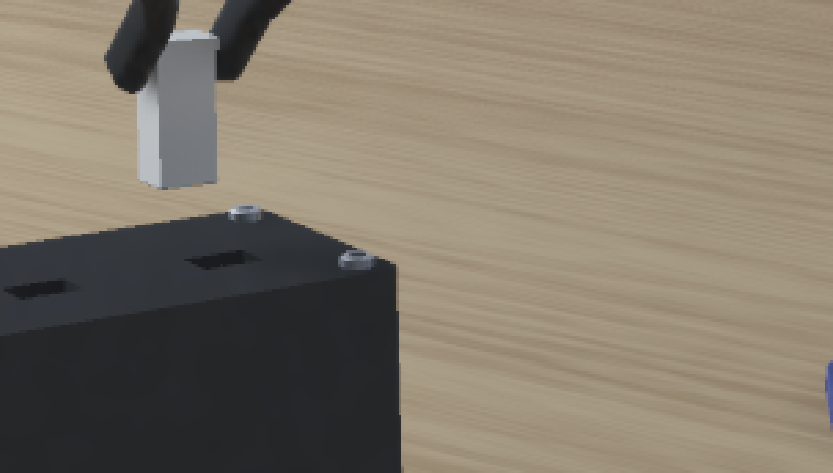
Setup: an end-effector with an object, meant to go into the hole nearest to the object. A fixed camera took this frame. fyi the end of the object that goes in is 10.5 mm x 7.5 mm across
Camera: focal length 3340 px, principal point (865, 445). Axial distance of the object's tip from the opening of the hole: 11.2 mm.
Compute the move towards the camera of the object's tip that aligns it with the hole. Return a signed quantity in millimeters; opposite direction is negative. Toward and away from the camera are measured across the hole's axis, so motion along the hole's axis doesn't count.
8.2
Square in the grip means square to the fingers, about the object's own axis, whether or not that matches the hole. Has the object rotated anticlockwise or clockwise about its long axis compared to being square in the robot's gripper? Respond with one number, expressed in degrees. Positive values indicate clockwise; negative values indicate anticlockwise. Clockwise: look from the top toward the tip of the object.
-1
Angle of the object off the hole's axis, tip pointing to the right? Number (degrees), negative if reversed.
-1
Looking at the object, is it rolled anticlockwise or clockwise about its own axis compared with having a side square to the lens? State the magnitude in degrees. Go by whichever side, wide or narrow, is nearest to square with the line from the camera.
28° anticlockwise
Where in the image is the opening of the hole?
(224, 259)
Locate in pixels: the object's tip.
(178, 183)
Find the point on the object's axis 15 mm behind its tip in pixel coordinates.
(176, 93)
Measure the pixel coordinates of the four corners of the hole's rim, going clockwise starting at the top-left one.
(183, 259), (242, 249), (265, 259), (205, 269)
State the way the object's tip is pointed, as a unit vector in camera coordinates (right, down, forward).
[-0.03, 0.96, 0.28]
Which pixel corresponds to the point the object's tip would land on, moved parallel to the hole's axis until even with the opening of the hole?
(181, 248)
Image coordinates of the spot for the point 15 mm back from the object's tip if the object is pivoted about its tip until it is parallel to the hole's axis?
(174, 94)
